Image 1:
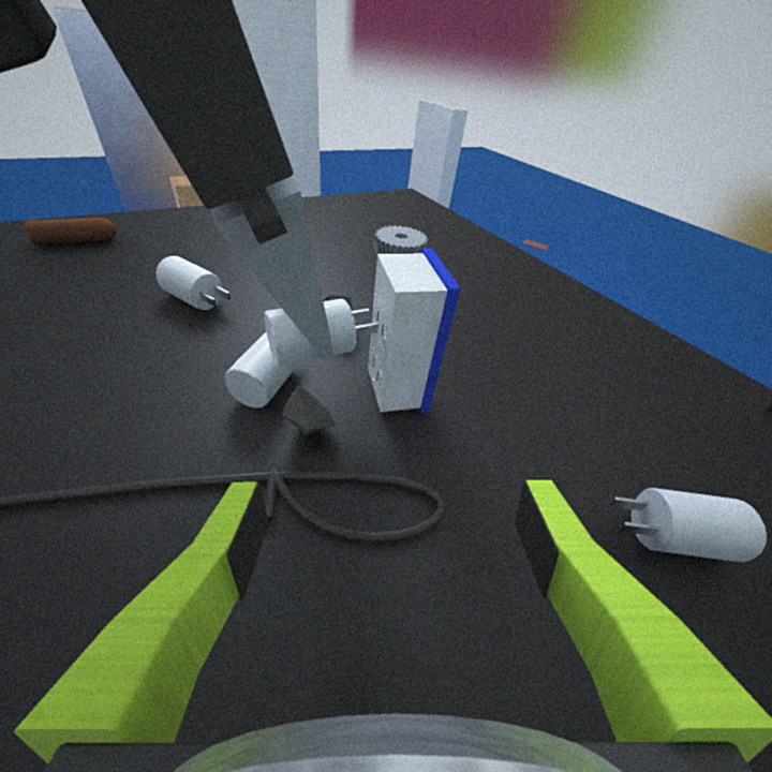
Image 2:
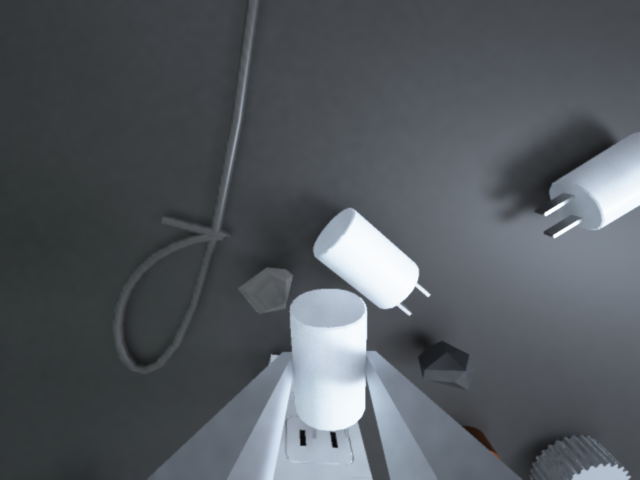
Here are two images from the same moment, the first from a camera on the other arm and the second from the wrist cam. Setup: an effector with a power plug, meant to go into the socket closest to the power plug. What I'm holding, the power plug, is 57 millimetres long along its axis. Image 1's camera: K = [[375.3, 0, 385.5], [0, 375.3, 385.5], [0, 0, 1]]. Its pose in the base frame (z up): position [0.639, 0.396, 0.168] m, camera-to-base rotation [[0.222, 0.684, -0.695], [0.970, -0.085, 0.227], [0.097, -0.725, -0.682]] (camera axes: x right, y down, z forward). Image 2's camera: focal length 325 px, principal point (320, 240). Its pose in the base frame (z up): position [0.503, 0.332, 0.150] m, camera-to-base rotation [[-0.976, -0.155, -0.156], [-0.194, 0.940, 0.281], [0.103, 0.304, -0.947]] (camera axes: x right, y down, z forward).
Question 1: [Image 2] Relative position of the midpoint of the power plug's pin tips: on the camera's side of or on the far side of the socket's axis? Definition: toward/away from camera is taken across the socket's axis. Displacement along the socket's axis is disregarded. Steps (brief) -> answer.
Image 2: tip at (330, 431), socket at (318, 438)
Image 1: tip at (373, 320), socket at (380, 323)
Let g be the gap along the axis, d the offset away from image 2's camera, and s the offset to the right in image 2
s ≈ 3.9 mm
In image 2 it looks 3.6 mm out along the axis: 0.68 g + 0.73 d - 0.01 s = 3.6
In image 1 it looks 3.6 mm out along the axis: 0.97 g + 0.18 d + 0.13 s = 3.6
Solving: g = 2.7 mm, d = 2.4 mm
So: Far side
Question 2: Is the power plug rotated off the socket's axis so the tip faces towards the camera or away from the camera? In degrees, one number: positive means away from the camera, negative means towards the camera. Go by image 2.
+4
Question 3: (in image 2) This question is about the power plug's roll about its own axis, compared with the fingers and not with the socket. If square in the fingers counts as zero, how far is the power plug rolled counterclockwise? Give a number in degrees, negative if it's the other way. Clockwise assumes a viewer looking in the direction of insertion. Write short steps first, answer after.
Across its tip, its midline runs from (312, 432) to (348, 431)
Square in the fingers, that would run from (312, 431) to (348, 431)
So it's rolled about 2° counterclockwise
So: +2
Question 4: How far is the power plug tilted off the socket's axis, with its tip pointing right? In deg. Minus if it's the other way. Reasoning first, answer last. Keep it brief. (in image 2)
Tip at (330, 431)
50 mm back along its center line: (328, 322)
If it were straight, that would be at (358, 323)
The difference has a component of 29.6 px left
At about 2.83 px/mm, that's 29.6 / 2.83 = 10.5 mm
Its tail end leans asin(10.5 / 50) = 12° that way, so its tip points right
So: +12
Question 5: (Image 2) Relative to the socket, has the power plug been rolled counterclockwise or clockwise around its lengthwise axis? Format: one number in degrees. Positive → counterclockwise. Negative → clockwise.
-5
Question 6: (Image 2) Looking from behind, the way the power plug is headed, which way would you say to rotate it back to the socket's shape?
Counterclockwise.
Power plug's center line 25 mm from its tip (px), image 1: (330, 328)
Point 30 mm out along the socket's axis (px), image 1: (325, 325)
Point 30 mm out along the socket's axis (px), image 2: (333, 376)
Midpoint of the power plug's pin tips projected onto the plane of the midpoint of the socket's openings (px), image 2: (329, 437)
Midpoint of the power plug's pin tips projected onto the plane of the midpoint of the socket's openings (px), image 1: (378, 320)
